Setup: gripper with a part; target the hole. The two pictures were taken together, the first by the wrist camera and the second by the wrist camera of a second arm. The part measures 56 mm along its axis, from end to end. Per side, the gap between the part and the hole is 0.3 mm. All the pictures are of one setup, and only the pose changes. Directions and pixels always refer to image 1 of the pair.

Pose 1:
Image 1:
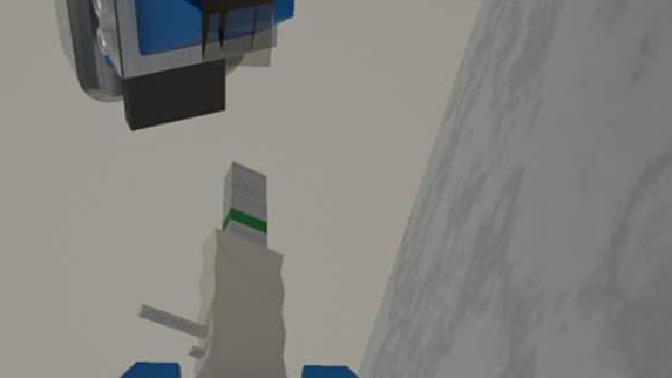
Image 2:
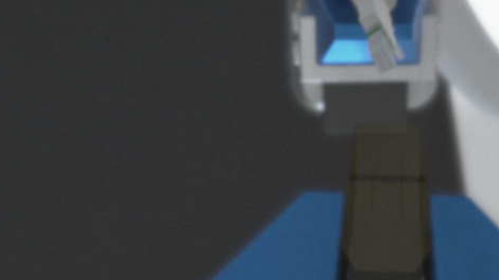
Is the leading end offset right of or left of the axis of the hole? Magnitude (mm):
right, 3 mm
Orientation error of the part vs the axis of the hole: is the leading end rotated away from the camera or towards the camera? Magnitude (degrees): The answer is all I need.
towards, 4.0°
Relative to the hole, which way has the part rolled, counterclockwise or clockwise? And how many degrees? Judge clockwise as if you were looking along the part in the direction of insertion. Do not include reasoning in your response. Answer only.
clockwise, 29.1°
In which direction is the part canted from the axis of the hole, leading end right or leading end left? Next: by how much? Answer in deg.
left, 3.1°
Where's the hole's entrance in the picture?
(236, 41)
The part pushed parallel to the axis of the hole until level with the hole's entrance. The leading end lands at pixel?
(255, 48)

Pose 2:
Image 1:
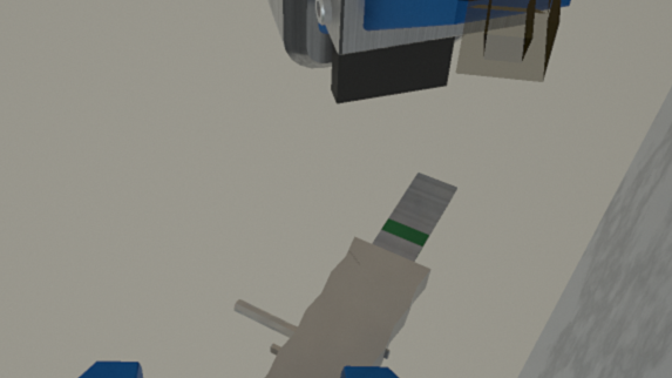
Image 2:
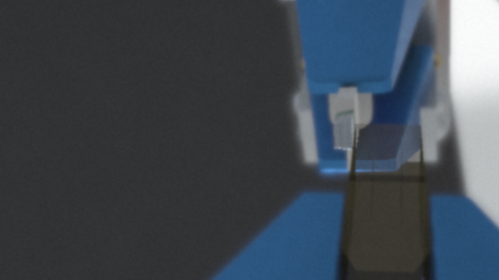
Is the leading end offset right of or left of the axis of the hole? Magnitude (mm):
left, 5 mm
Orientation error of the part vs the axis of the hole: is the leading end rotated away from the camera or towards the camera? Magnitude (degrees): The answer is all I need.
towards, 0.7°
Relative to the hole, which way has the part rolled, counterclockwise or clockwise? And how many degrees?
clockwise, 3.4°
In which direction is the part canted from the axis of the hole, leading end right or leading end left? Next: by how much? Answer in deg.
right, 15.6°
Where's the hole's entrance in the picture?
(505, 49)
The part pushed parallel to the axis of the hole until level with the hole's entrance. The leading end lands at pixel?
(452, 91)

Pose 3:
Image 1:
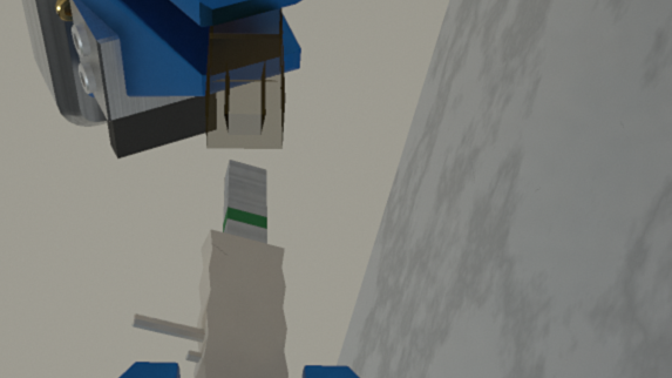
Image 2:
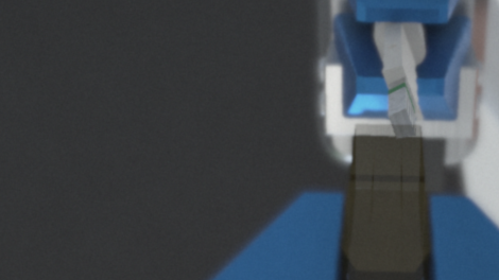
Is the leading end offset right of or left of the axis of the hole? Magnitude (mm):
0 mm
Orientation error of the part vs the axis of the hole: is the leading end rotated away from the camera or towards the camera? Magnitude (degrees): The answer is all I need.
0.0°
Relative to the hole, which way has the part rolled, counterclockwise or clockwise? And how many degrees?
clockwise, 19.8°
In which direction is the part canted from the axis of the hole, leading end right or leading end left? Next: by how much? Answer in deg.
0.0°
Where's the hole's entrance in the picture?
(244, 124)
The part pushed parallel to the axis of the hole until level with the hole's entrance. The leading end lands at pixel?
(244, 113)
